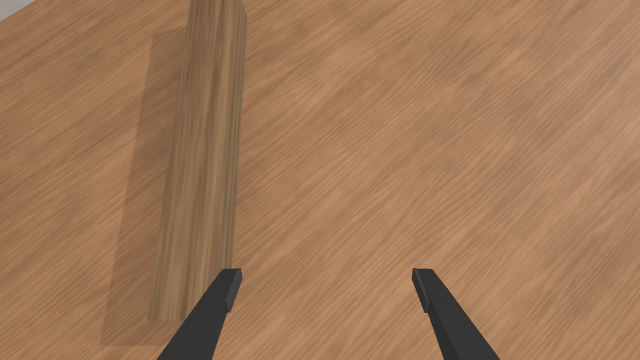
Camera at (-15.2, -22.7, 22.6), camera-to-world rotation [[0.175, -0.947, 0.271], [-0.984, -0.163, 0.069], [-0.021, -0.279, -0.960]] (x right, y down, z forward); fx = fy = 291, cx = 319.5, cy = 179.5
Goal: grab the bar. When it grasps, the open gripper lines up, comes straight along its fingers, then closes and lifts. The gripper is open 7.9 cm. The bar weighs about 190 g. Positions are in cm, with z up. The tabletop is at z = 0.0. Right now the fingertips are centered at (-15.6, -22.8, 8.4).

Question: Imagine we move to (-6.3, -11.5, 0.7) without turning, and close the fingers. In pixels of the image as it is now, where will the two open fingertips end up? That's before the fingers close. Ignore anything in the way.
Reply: (165, 129) and (259, 128)

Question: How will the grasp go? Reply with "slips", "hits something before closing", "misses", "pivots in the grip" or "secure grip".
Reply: secure grip

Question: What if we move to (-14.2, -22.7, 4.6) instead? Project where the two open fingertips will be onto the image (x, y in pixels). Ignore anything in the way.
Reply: (263, 247) and (395, 247)

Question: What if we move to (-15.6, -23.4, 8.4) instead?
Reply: (255, 275) and (425, 275)

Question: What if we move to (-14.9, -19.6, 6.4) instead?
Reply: (200, 247) and (344, 247)

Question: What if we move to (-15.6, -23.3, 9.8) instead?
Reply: (245, 276) and (434, 276)

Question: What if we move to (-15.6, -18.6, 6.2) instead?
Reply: (179, 257) and (323, 257)

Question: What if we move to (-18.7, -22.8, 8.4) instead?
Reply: (224, 346) and (405, 347)

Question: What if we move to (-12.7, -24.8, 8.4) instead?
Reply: (296, 219) and (458, 219)

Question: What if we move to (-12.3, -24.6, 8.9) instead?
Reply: (294, 208) and (461, 208)
